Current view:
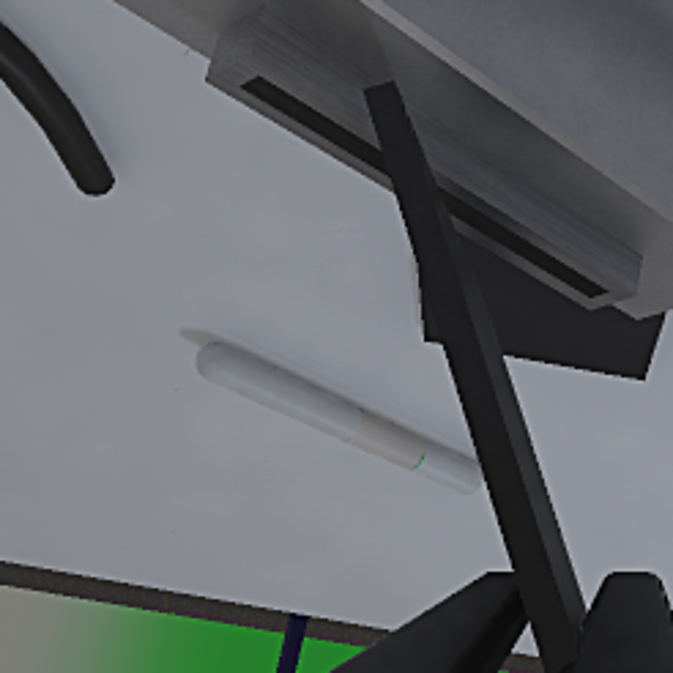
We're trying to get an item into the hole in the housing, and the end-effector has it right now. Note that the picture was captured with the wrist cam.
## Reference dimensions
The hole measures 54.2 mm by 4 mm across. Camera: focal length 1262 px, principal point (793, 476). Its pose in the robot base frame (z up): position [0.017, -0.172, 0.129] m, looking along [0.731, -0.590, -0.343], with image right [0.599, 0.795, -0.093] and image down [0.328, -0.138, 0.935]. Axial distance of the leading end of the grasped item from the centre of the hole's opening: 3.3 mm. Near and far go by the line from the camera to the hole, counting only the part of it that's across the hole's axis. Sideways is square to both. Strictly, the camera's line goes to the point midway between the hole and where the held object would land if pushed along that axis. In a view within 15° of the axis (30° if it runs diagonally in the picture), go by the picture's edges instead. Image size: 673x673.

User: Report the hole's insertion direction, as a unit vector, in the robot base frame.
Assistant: [0.00, 0.00, -1.00]
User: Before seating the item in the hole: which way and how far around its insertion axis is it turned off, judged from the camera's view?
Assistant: clockwise 39°
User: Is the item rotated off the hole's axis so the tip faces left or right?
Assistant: left
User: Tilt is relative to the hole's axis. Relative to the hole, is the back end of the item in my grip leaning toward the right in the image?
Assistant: Yes
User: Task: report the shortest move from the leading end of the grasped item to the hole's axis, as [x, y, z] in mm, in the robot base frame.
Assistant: [1.2, -0.4, 0.0]
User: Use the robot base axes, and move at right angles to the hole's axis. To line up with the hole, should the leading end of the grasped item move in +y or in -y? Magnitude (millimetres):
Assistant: 0 mm
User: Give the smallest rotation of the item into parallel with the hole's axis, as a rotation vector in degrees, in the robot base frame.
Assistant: [20, -17, 0]
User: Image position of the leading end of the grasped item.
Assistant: (436, 218)
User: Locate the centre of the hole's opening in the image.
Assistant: (446, 201)
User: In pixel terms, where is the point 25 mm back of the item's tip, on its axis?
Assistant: (492, 395)
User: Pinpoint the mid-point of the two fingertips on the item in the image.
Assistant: (573, 588)
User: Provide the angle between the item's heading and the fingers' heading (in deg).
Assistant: 63
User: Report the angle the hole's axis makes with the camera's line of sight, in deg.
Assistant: 61
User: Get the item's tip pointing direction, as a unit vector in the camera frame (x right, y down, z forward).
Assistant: [-0.35, -0.89, 0.30]
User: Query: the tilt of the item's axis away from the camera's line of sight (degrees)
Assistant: 57
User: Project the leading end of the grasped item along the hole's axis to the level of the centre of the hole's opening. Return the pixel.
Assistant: (441, 196)
